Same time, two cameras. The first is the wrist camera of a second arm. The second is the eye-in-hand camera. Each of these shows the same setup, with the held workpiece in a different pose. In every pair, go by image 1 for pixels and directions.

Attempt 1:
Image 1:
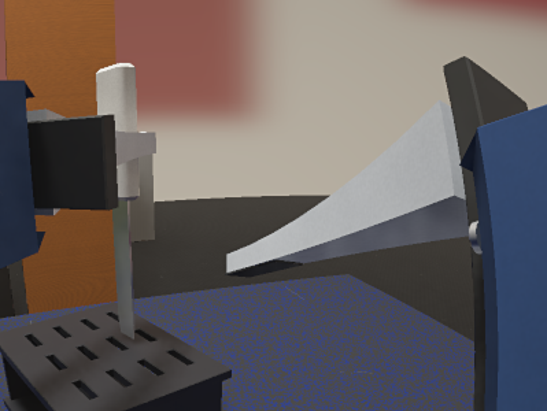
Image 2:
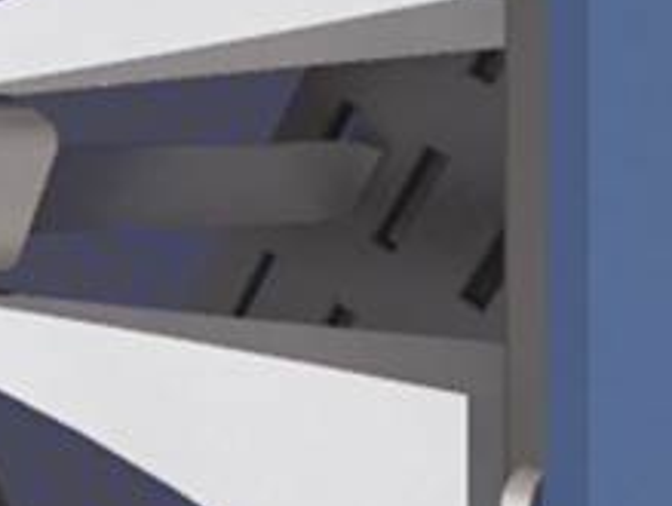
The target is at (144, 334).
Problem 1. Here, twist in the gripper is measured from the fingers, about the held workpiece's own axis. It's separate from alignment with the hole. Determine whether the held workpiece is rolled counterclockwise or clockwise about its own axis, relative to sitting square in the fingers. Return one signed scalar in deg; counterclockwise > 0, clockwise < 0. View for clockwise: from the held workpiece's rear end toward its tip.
-30
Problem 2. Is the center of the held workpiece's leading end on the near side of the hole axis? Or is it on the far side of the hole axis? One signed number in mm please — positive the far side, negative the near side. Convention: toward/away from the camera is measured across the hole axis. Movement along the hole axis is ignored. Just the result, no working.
-5.0
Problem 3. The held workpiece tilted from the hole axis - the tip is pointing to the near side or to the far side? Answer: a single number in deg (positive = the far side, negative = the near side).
-3
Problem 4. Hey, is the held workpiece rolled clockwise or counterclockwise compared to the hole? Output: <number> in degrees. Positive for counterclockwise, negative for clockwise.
0
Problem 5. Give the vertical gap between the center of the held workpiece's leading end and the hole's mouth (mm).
2.3

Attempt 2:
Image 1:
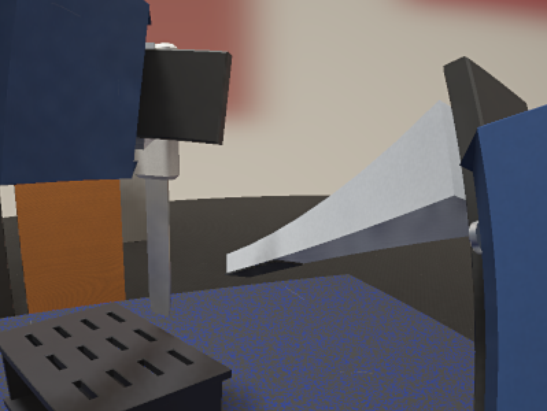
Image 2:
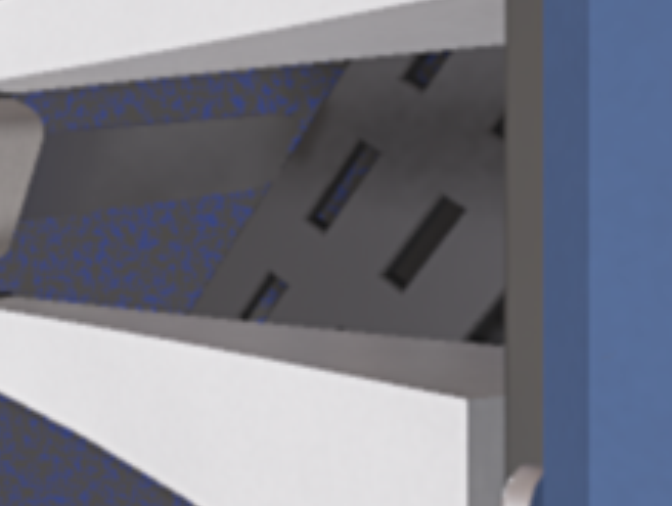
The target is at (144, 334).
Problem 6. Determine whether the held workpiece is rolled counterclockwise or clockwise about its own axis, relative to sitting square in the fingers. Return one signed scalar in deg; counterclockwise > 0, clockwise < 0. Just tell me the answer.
-26
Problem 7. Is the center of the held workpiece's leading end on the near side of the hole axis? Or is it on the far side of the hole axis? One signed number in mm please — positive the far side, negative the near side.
-0.4
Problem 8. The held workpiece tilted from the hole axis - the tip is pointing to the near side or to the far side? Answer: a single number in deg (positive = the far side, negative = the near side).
0
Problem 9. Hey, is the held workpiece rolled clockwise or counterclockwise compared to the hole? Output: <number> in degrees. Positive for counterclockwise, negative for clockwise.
10
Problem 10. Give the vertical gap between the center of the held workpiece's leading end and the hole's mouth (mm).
11.1
